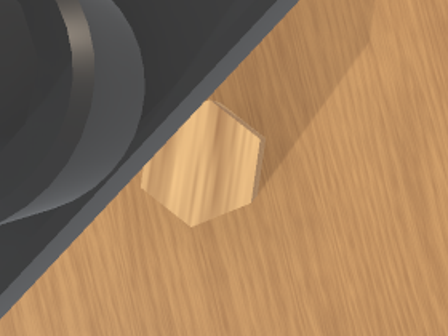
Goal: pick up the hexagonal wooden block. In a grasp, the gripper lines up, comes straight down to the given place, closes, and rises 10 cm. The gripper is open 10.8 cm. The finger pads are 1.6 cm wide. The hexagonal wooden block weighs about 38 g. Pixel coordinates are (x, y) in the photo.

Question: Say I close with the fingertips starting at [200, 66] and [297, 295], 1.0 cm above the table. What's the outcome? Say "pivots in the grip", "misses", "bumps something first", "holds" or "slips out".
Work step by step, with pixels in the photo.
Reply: Way in: clear.
The fingers overlap it by 2.7 cm from their tips.
Width at the pads: 4.4 cm
Once gripped, the pads press on it head-on.
Weight: about 38 g
Center of mass: [206, 161], 1.3 cm horizontally from the middle of where it's gripped
The pads can hold that.
Answer: holds
